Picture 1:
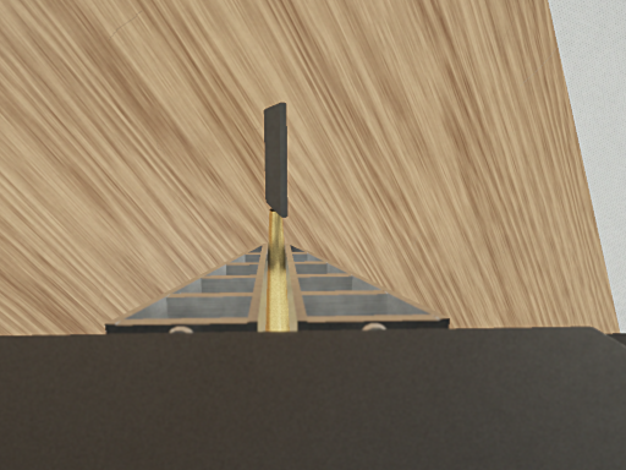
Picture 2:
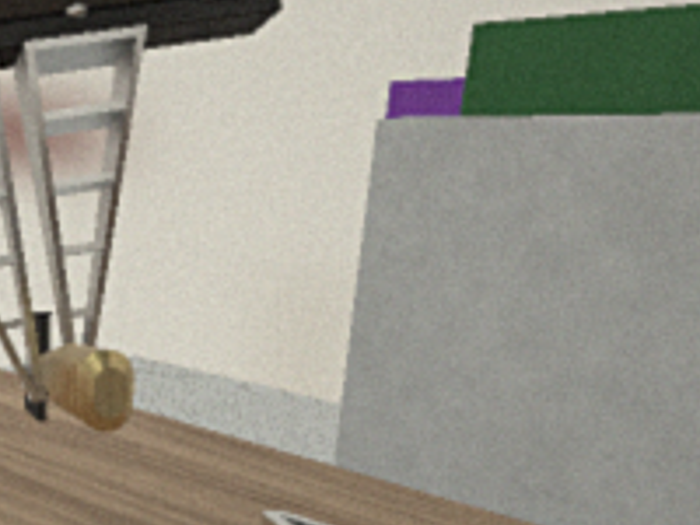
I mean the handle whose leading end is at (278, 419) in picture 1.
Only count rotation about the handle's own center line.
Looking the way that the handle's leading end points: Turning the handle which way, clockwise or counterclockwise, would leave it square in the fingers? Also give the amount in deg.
Clockwise, 11.9 degrees

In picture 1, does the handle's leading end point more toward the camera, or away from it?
Away
